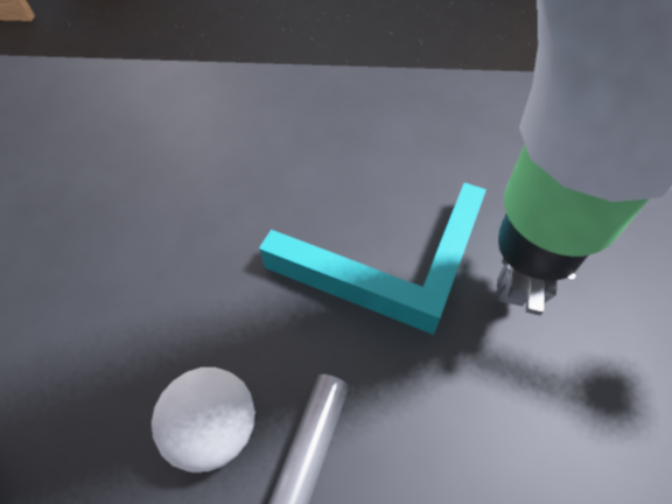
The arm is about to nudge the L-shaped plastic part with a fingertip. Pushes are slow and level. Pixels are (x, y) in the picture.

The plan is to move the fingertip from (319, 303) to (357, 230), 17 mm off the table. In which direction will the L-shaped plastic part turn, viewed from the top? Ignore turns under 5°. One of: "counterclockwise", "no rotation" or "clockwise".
clockwise

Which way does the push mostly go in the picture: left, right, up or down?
up
